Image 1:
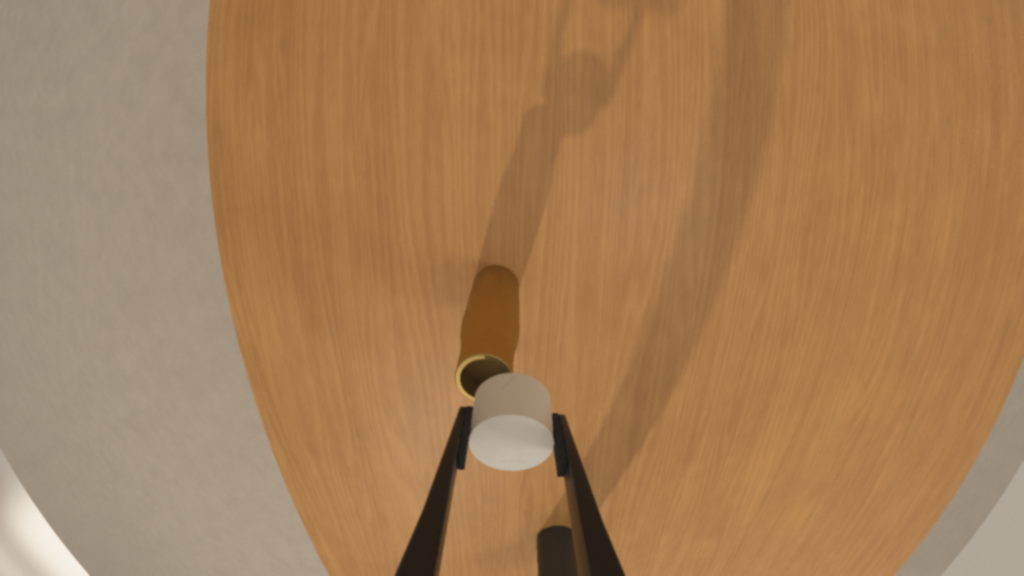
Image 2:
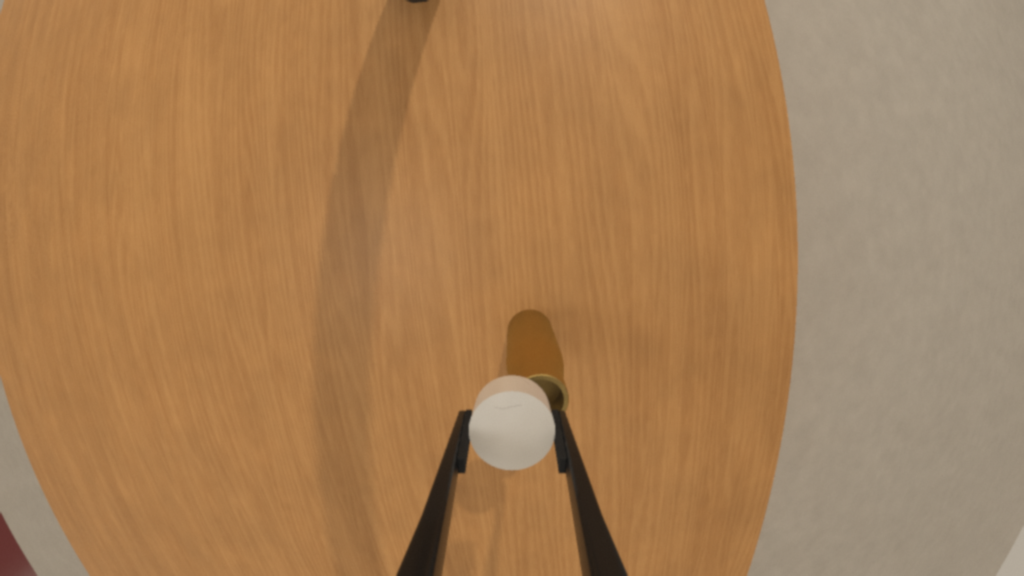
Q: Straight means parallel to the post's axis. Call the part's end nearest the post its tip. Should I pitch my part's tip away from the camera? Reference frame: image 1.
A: Yes.
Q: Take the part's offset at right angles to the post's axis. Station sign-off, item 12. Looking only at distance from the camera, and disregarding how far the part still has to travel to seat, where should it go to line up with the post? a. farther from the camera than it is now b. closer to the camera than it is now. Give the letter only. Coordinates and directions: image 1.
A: b
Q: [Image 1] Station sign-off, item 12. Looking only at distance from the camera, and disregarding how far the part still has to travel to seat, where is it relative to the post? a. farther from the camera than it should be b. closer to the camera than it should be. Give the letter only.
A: a
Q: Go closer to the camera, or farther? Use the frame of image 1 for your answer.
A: Closer.
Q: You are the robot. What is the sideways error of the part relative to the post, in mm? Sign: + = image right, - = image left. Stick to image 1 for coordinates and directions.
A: +12.5 mm
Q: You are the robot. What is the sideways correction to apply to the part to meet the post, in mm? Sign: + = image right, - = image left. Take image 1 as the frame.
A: -12.5 mm
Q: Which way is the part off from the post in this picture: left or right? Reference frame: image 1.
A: right
